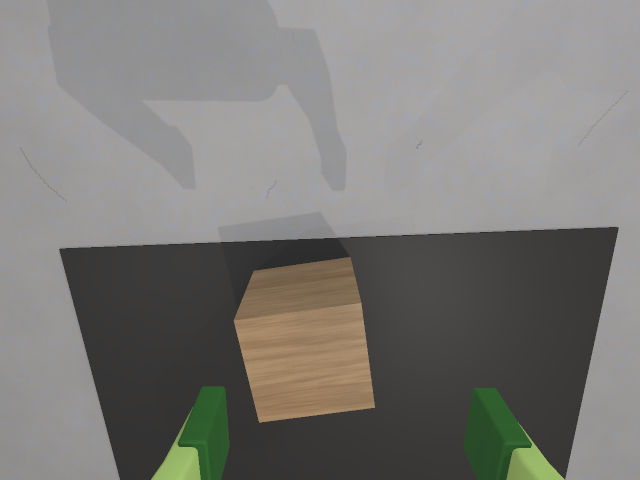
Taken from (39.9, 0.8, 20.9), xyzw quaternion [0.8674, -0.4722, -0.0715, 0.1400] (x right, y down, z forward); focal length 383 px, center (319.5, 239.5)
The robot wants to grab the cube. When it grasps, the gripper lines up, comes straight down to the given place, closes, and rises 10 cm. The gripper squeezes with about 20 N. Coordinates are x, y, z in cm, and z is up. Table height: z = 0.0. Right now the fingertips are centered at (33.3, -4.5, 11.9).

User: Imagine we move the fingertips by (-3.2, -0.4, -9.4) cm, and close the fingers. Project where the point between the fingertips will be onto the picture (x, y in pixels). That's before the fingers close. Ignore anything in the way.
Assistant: (306, 331)

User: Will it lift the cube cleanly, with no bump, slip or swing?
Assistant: Yes.

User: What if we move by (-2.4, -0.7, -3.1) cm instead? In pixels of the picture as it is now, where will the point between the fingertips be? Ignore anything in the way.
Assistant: (322, 407)

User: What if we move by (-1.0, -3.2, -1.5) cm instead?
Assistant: (405, 445)
